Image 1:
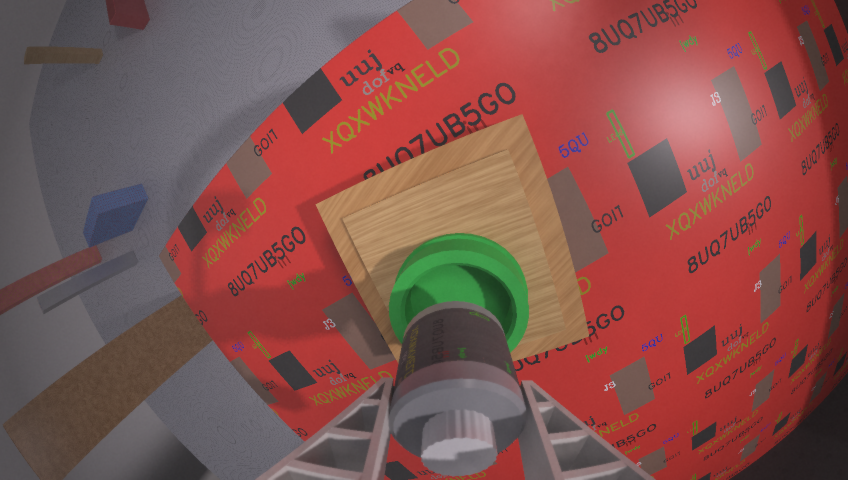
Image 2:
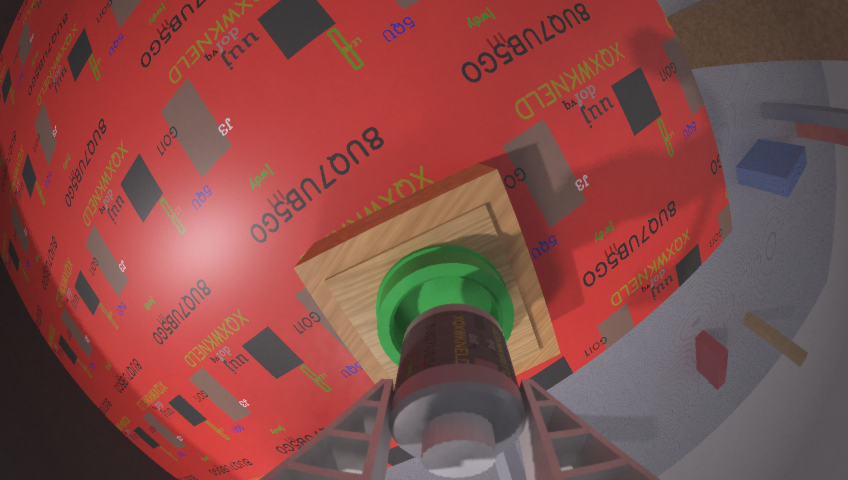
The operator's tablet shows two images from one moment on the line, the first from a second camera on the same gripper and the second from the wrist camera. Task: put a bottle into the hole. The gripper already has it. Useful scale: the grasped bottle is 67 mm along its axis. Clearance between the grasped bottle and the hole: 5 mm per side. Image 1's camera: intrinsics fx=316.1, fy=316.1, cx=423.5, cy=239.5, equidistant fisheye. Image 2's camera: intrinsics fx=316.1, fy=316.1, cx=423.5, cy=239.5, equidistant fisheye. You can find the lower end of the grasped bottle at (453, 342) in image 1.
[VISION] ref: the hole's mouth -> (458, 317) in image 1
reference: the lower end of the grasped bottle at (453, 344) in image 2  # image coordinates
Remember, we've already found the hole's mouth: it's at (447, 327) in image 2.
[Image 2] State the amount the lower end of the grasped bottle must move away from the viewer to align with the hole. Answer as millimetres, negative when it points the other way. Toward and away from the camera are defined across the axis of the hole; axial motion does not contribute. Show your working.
Image 2: leading end at (453, 344), hole at (447, 327)
Image 1: leading end at (453, 342), hole at (458, 317)
Let g be the gap along the axis, d the offset away from image 2's camera, and s the offset to the right in image 2
s ≈ 1.1 mm
In image 2 it looks 9.0 mm out along the axis: 0.56 g + 0.83 d = 9.0
In image 1 it looks 12.8 mm out along the axis: 0.52 g - 0.82 d + 0.23 s = 12.8
Solving: g = 20.0 mm, d = -2.6 mm
Final answer: 2.6
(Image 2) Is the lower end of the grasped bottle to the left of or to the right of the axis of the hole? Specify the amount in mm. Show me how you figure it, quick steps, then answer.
Leading end at (453, 344), hole at (447, 327)
Gap along the axis ≈ 19.9 mm
Pushed straight in, it lands at (448, 323)
Its miss has a component of 2.0 px to the right
Scale that way ≈ 1.83 px/mm
Offset = 2.0 / 1.83 = 1.1 mm
Final answer: 1.1 mm right
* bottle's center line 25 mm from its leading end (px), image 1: (455, 376)
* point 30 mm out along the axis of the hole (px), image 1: (453, 350)
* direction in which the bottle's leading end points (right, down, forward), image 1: [0.05, -0.30, 0.95]
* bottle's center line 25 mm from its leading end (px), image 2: (455, 379)
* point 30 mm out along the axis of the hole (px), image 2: (455, 362)
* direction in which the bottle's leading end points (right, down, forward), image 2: [0.05, -0.30, 0.95]
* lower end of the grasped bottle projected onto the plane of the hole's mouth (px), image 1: (456, 321)
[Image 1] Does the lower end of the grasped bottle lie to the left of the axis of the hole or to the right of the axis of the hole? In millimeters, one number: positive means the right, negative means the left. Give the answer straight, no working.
-0.3
